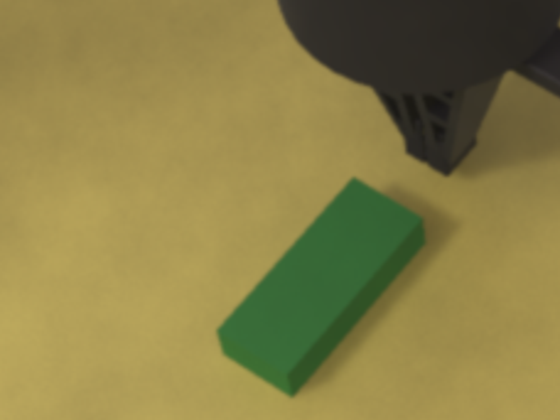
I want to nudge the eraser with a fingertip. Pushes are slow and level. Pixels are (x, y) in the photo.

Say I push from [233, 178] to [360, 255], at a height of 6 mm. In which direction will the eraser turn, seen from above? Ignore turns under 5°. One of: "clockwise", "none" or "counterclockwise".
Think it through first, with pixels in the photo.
In the photo, it goes mostly right.
The center of mass is at [323, 285].
The push's line passes above the center of mass.
Pushing right, above the center of mass, turns it clockwise.
Answer: clockwise
